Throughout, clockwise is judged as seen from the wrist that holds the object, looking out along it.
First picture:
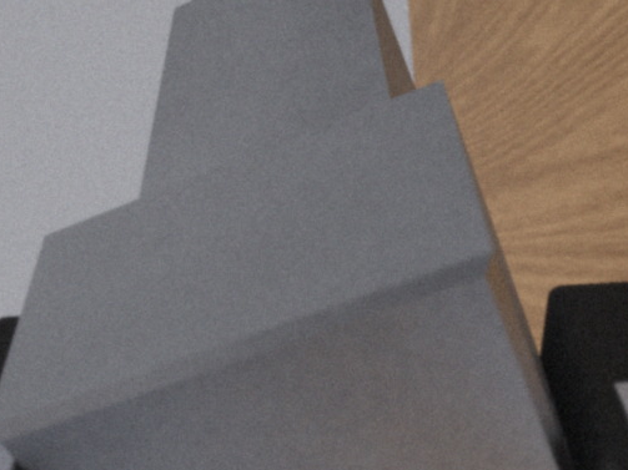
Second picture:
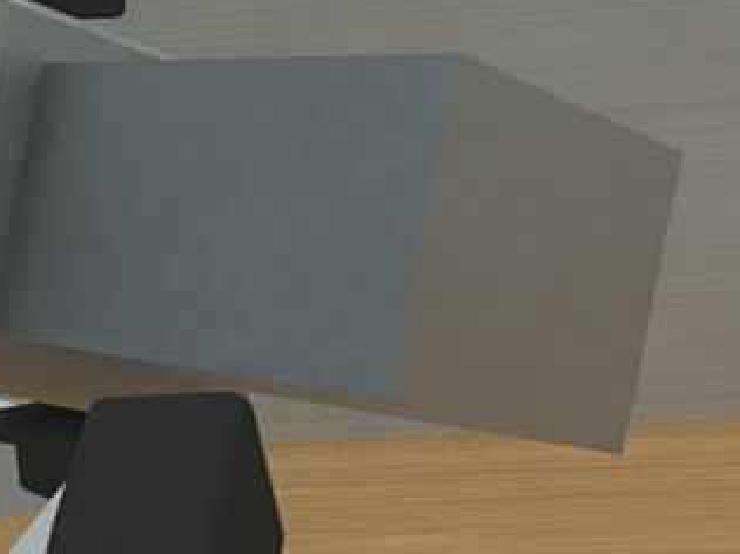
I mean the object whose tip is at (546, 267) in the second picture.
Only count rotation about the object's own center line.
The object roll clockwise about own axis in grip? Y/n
no
